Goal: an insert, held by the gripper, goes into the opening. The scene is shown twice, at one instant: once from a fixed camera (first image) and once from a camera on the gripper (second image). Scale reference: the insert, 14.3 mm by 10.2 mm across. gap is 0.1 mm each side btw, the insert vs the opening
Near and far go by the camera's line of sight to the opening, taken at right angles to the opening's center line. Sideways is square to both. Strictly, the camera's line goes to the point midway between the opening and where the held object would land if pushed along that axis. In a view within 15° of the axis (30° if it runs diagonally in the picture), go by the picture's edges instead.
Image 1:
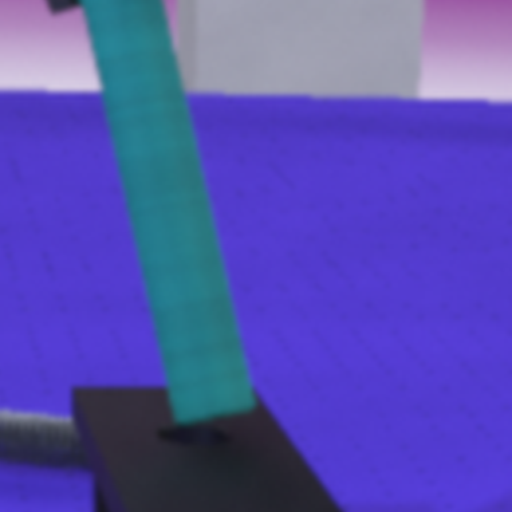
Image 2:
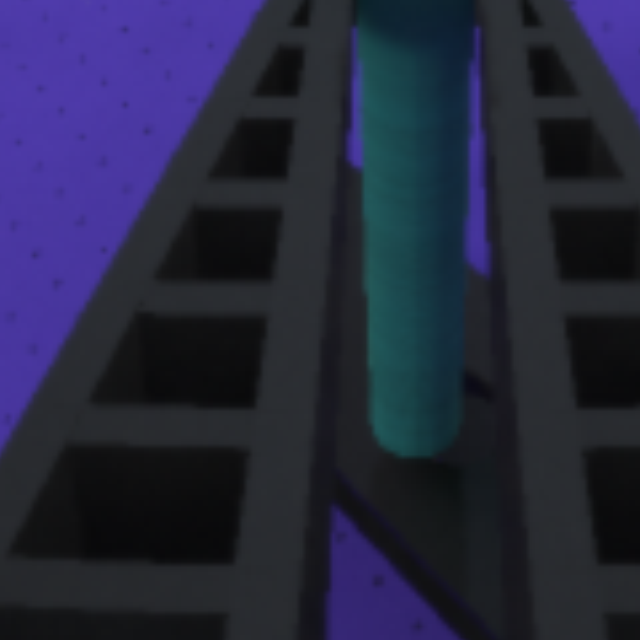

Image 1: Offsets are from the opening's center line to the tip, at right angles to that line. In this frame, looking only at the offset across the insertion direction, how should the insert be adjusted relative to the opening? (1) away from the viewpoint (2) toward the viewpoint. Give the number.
1
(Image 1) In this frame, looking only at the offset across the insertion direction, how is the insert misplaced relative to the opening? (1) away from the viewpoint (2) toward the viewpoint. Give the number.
2
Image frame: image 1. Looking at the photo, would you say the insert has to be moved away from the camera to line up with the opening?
Yes
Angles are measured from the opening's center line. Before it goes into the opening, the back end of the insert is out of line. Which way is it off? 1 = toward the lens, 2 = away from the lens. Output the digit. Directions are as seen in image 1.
2
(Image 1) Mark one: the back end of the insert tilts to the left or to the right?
left
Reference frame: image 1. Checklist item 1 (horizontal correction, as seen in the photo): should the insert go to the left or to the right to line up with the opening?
Left
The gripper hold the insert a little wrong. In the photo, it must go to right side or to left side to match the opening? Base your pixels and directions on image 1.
Left side
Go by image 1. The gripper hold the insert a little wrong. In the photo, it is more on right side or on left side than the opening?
Right side
